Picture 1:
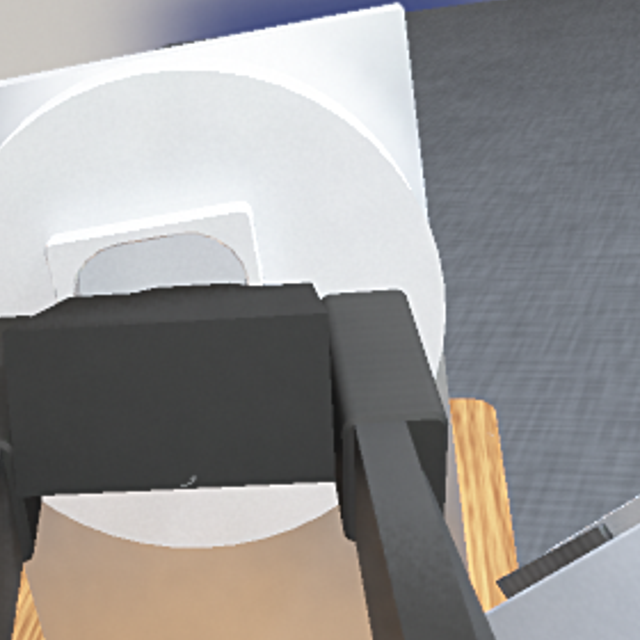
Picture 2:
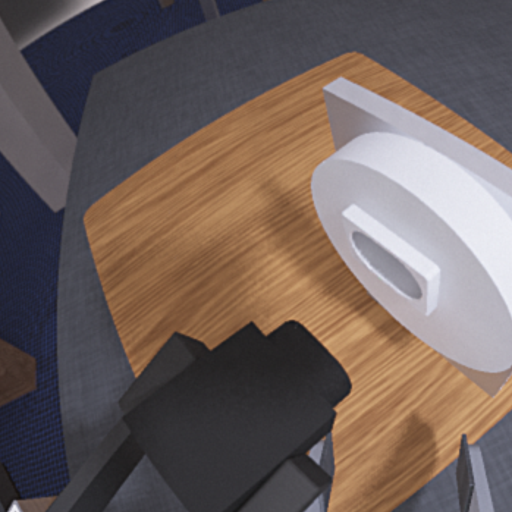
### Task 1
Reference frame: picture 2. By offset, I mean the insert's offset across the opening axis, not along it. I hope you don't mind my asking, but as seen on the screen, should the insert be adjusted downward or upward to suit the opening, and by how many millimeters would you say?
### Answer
Upward, 5.3 mm
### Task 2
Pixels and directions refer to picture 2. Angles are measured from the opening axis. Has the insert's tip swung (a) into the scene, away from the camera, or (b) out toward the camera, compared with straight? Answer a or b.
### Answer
a
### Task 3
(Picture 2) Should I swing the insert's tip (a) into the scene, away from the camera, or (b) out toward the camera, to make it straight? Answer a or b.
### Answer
b
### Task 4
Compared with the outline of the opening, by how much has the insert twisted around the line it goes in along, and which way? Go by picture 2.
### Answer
Clockwise, 6.5°.
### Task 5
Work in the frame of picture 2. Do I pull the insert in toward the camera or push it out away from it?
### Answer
Push it out away from the camera, 5.8 mm.
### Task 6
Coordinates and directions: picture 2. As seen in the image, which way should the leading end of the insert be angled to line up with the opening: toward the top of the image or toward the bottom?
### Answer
top
